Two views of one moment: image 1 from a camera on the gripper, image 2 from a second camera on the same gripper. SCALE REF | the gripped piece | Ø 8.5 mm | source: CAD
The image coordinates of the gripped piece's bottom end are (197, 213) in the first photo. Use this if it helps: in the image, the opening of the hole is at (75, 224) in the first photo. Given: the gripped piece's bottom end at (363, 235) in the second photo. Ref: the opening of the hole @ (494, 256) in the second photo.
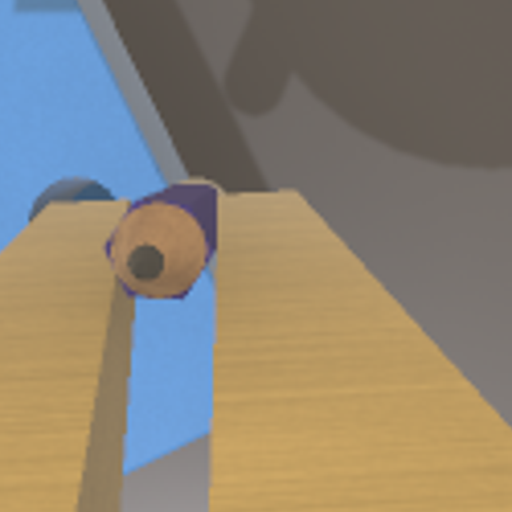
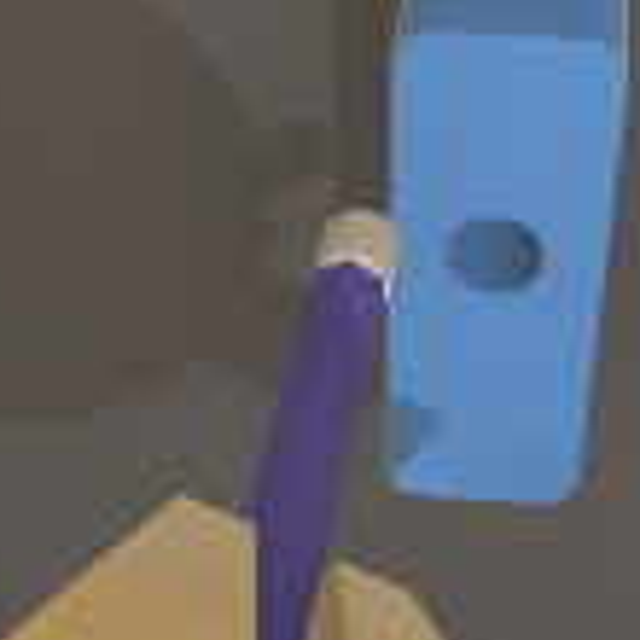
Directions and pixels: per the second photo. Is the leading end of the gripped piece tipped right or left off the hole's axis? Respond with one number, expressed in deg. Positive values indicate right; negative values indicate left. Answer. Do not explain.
+3

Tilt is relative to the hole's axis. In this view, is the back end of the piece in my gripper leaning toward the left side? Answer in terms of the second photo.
Yes

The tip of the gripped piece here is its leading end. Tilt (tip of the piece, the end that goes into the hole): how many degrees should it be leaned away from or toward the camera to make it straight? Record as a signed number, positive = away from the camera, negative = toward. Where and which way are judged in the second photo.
-4°

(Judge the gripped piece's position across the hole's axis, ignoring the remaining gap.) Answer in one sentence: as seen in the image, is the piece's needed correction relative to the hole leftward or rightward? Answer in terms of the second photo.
Its needed correction is rightward.

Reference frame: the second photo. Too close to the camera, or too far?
Too close.

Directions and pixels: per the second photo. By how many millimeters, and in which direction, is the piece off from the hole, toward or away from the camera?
5 mm toward the camera
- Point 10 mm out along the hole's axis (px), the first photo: (59, 224)
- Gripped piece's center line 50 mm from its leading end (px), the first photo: (176, 232)
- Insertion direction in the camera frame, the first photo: [0.03, 0.07, 1.00]
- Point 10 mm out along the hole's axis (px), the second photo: (490, 315)
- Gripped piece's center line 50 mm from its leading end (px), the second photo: (277, 566)
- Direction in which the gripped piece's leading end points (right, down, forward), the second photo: [0.12, -0.67, 0.73]
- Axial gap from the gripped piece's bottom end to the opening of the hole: 5 mm
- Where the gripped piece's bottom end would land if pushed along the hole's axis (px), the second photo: (367, 208)
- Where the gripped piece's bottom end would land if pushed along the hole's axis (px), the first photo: (201, 213)

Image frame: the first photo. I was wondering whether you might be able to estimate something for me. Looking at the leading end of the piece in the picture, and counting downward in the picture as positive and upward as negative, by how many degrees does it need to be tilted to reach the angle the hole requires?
+2°

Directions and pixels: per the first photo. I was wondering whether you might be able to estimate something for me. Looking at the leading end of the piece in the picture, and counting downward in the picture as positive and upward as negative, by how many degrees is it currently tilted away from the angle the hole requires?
-2°
